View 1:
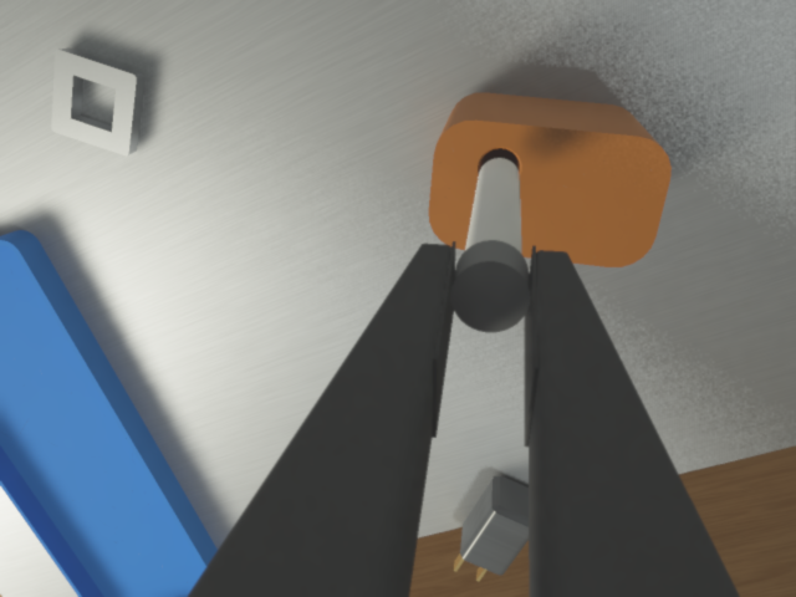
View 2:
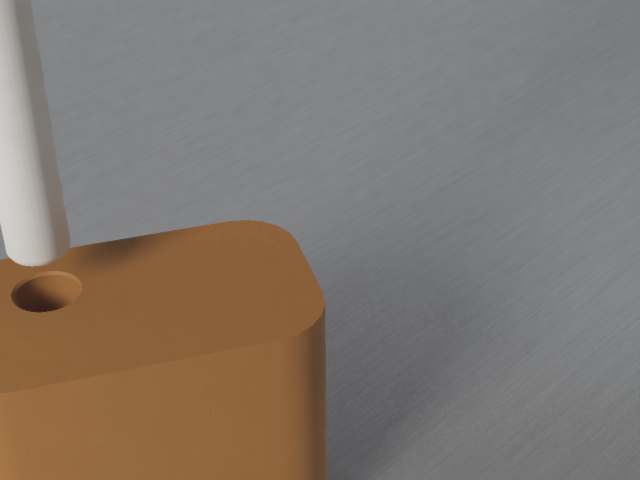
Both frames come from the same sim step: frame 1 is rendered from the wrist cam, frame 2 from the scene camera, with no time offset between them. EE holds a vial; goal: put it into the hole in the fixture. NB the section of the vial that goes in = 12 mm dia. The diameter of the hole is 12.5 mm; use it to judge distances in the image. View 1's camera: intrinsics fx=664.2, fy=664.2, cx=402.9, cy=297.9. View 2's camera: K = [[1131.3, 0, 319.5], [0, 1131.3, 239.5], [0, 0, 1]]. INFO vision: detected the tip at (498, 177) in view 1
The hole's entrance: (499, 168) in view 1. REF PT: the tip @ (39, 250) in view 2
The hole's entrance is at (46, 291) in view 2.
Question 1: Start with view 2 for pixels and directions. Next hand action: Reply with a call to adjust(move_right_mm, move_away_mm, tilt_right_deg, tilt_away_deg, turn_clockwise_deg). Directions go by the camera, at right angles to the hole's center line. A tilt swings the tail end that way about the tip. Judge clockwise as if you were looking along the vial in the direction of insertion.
adjust(0.0, 0.2, 0, 0, 0)
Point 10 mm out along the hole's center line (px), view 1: (499, 177)
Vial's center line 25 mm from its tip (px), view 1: (497, 201)
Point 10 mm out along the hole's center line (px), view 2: (39, 248)
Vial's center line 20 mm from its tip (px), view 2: (22, 157)
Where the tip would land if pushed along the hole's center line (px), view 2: (46, 291)
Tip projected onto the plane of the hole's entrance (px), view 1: (499, 169)
